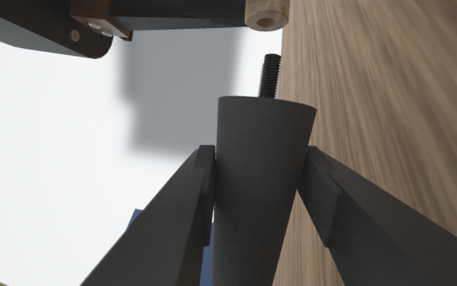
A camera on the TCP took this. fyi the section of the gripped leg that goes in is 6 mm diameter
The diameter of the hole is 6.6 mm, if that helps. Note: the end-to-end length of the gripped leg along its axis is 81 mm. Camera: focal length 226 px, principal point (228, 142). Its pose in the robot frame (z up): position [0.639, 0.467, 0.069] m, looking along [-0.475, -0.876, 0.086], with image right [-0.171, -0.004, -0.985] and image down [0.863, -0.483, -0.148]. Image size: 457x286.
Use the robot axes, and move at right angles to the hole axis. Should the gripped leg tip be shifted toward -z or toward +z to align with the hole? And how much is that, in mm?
3.1 mm +z
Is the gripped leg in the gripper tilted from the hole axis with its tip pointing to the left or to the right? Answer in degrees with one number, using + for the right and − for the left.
4
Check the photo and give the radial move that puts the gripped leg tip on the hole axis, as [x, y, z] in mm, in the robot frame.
[1.1, 1.3, 3.1]
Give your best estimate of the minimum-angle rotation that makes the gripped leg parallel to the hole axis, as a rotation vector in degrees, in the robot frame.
[2, 4, -1]
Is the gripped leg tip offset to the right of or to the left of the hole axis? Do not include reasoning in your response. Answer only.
Right
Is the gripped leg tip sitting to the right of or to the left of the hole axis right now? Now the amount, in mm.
3.0 mm right
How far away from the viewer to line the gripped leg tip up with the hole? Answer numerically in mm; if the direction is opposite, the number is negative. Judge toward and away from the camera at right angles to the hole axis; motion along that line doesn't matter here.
-1.8
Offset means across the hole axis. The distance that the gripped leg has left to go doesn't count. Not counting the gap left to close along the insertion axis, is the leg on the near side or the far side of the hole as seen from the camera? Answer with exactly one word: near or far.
far
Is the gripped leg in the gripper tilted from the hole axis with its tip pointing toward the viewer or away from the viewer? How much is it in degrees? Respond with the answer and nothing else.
1 degree away
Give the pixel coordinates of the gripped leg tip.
(272, 56)
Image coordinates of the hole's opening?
(266, 22)
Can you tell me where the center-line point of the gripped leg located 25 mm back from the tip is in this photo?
(262, 128)
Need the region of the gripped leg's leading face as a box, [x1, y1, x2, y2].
[264, 53, 281, 59]
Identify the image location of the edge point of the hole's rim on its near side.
(266, 18)
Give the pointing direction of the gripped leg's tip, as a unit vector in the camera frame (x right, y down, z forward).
[0.13, -0.99, -0.05]
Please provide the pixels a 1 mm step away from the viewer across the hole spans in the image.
1.4
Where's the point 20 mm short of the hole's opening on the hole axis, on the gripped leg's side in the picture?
(262, 83)
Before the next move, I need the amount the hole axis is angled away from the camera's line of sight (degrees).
65
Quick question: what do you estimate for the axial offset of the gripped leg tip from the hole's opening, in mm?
10.4
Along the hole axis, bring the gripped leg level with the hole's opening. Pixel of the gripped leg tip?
(275, 25)
